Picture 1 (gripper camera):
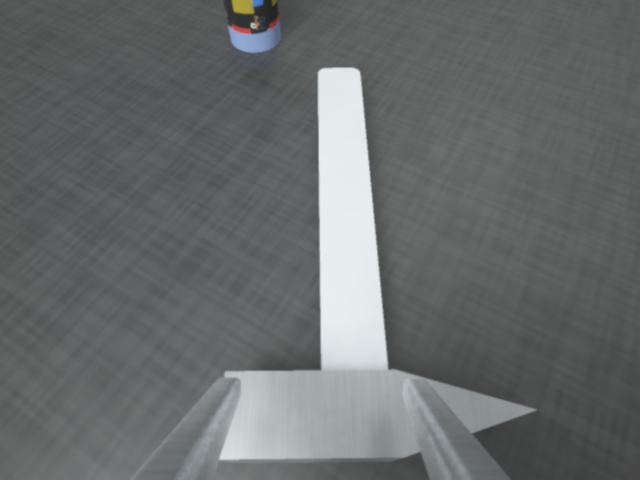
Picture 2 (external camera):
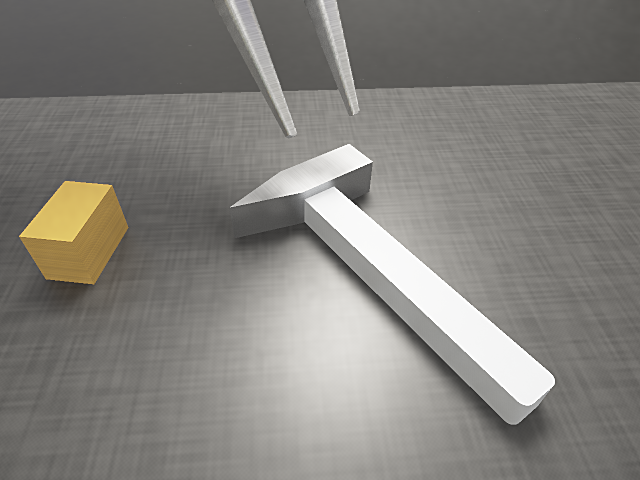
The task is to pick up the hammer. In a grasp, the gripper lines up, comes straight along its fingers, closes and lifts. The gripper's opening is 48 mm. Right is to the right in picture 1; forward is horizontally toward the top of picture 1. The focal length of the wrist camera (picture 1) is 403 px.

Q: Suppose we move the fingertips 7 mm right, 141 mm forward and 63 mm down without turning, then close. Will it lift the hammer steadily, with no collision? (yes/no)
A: no

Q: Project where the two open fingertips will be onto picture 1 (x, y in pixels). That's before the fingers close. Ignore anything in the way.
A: [294, 166] and [372, 167]

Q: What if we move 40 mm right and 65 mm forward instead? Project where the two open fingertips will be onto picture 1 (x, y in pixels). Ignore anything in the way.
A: [363, 209] and [489, 209]

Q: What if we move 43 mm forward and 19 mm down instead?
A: [260, 281] and [382, 282]

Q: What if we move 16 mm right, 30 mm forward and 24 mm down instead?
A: [300, 319] and [425, 320]

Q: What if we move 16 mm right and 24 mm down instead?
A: [299, 401] and [437, 402]
